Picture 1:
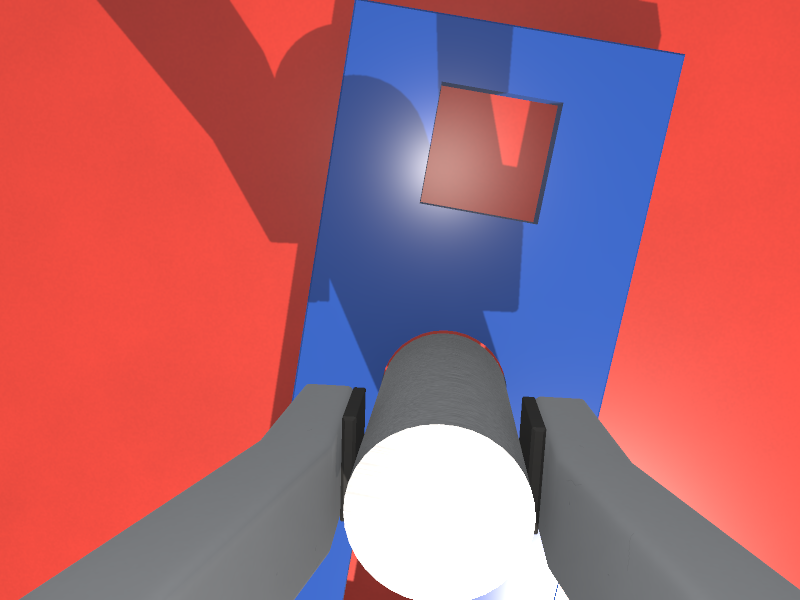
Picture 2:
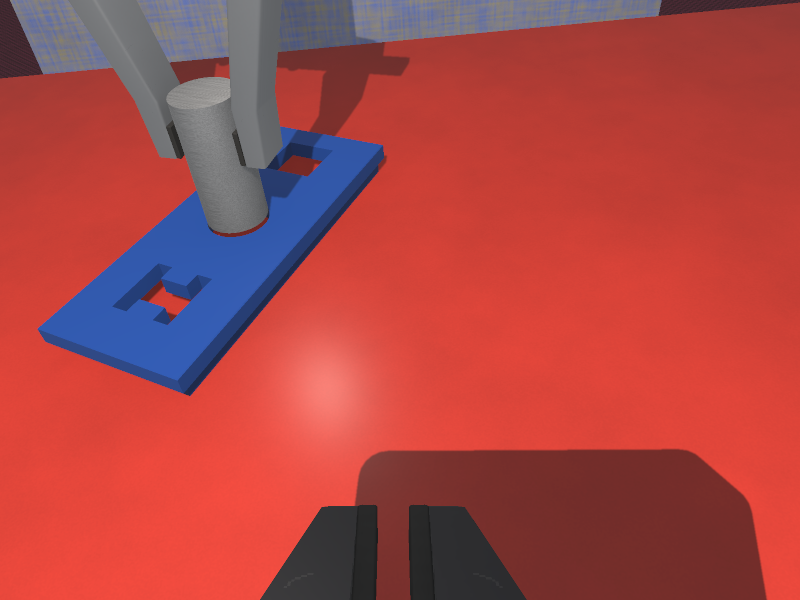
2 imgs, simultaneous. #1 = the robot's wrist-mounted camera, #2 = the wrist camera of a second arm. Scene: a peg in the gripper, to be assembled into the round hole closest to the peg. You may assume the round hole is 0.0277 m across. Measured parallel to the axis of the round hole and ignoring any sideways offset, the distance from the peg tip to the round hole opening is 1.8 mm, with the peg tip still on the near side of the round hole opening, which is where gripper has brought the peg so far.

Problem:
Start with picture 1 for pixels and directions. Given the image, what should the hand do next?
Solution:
It's lined up and straight, so push it straight in.
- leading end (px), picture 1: [443, 394]
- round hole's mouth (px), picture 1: [443, 391]
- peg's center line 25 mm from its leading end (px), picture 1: [441, 434]
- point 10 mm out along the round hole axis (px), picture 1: [443, 406]
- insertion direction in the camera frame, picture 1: [0.07, -0.17, 0.98]
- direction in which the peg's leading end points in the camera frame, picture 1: [0.08, -0.17, 0.98]
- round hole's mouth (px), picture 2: [238, 217]
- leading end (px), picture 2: [237, 214]
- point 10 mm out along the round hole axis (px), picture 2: [233, 199]
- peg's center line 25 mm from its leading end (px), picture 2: [223, 166]
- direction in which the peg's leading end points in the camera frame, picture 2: [0.08, 0.73, 0.68]
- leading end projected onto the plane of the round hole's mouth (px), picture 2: [238, 217]
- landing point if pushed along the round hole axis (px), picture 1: [443, 391]
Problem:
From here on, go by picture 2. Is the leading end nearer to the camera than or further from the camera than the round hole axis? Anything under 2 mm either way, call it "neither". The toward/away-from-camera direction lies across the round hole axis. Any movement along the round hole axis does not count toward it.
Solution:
neither
